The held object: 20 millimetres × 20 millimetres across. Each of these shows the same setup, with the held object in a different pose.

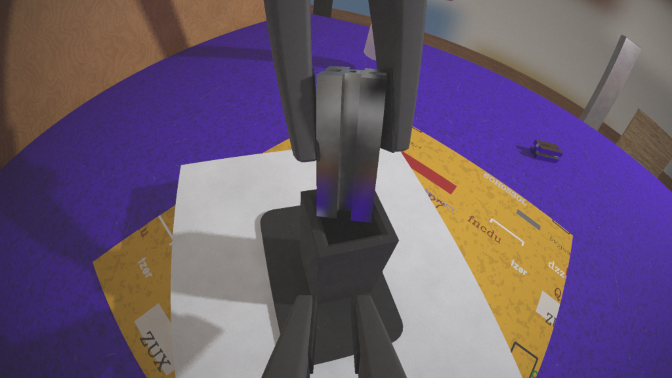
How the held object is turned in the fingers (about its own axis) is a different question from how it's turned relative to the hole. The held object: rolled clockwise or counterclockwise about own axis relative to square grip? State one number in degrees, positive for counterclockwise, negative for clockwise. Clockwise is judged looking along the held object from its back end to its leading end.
-27
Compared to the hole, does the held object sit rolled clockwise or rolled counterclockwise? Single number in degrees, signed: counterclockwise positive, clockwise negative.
-27
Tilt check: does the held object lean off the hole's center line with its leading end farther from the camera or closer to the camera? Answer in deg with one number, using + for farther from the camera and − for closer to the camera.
-14
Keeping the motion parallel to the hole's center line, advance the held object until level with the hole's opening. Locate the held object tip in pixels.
[346, 209]
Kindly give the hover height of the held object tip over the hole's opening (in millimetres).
4

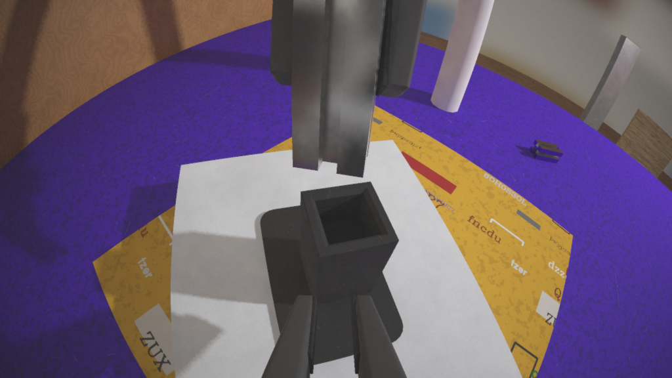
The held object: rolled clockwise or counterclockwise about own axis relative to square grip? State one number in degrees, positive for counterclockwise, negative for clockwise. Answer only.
-9
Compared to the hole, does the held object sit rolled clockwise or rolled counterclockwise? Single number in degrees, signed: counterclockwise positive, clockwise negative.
-28
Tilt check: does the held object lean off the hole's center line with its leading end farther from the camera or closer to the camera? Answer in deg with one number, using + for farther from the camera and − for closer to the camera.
-12
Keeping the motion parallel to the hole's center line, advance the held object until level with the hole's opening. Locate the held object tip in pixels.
[326, 218]
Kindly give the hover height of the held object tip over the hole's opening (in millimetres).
32

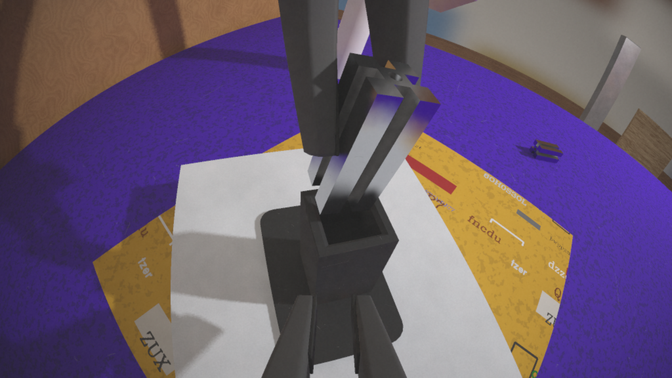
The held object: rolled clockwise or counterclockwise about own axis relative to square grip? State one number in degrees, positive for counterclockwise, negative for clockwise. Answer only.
-5
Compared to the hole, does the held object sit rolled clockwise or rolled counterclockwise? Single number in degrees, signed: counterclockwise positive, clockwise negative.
1
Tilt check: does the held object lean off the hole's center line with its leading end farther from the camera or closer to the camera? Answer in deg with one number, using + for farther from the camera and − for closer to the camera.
2
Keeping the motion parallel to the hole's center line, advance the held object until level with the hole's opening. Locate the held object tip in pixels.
[335, 205]
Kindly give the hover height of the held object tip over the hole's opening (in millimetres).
9

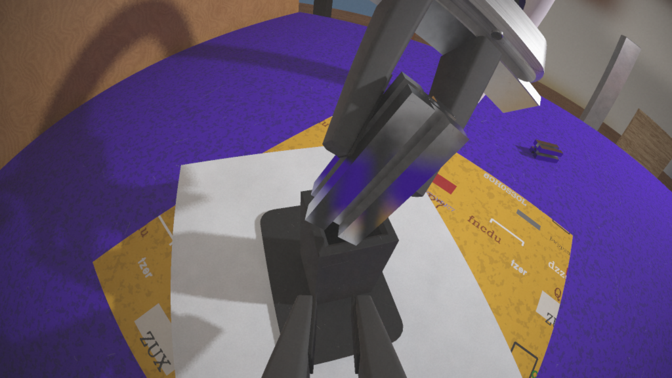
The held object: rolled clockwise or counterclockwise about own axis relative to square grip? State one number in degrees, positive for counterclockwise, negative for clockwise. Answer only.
-1
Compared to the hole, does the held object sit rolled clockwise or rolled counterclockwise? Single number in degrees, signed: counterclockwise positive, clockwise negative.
-24
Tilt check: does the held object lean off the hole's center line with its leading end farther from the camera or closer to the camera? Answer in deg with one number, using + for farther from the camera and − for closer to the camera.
-10
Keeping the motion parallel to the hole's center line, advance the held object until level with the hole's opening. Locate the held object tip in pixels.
[331, 228]
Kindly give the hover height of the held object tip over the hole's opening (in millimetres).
10

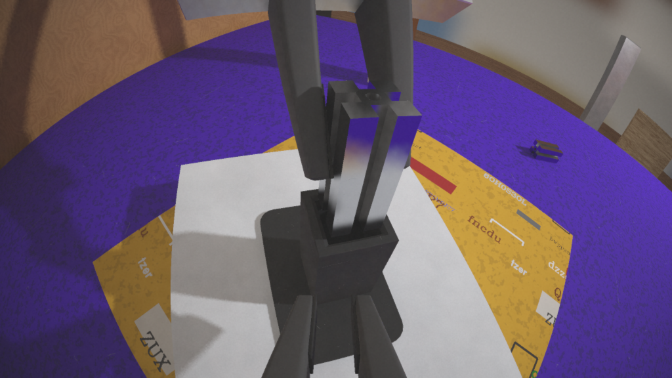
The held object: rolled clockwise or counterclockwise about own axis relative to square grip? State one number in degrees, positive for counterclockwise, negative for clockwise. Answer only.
0
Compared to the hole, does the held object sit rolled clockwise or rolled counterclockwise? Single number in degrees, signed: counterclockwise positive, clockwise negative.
0
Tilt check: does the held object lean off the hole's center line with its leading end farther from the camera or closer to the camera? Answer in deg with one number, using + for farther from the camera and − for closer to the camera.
0
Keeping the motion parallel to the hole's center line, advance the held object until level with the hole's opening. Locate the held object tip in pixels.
[348, 214]
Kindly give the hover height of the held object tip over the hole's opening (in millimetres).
2

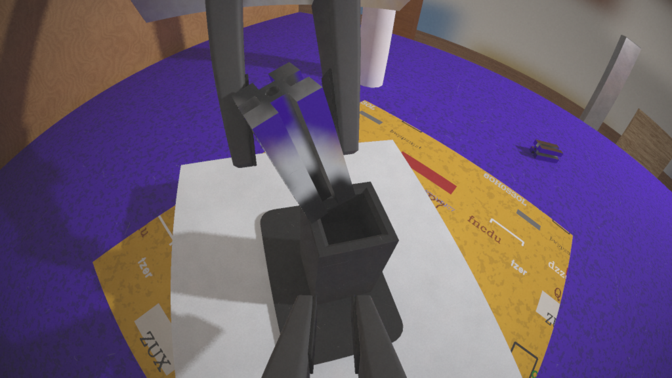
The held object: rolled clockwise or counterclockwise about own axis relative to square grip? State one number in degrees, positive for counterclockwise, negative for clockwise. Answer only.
17
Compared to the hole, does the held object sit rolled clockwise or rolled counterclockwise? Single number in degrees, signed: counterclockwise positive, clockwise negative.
16
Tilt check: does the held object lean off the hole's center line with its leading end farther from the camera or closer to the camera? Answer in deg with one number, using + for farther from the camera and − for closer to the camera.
11
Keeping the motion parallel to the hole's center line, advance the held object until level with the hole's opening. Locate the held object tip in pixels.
[319, 199]
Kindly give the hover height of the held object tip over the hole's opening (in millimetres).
5

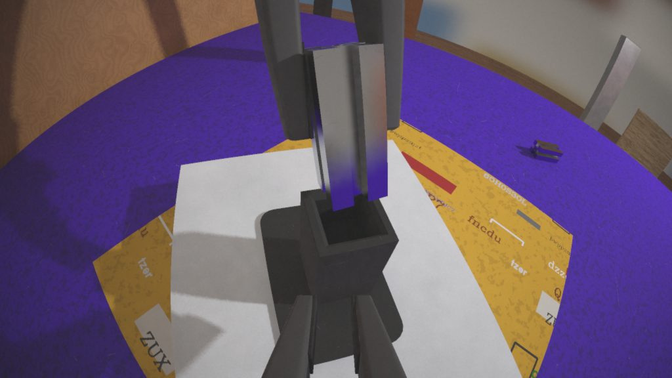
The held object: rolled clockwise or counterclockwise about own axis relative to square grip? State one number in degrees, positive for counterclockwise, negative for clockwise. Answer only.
-1
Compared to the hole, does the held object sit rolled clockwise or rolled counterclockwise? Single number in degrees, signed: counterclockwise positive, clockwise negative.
2
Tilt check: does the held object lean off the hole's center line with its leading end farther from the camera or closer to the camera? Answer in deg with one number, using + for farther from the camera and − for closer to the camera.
-13
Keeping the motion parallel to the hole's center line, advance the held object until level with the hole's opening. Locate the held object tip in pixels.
[346, 211]
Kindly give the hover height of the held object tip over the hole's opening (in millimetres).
13

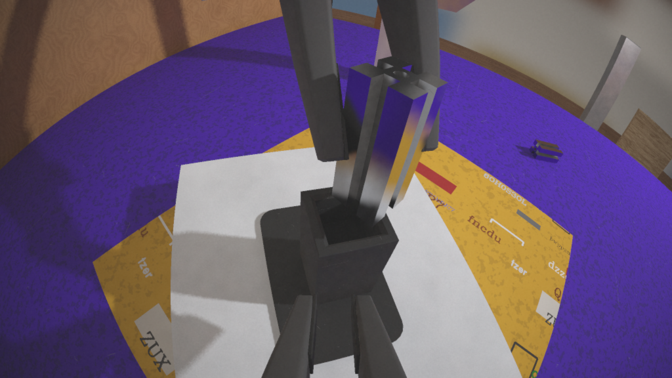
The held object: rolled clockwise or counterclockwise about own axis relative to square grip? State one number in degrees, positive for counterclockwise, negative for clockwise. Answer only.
30
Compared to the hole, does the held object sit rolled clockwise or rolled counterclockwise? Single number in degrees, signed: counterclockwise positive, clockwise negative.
30
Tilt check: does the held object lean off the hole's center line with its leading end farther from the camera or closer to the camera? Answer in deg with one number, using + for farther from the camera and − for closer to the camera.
0
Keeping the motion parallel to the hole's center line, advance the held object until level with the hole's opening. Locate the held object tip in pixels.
[364, 210]
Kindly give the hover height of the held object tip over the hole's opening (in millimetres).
9
